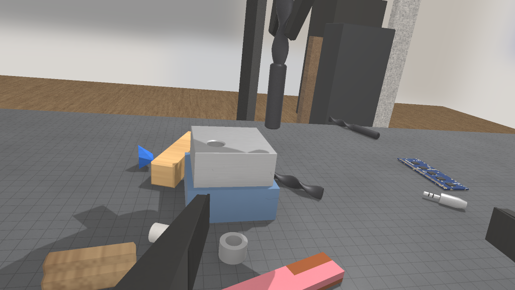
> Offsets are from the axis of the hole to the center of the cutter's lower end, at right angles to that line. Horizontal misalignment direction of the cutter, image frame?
right
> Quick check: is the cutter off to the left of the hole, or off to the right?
It's off to the right.
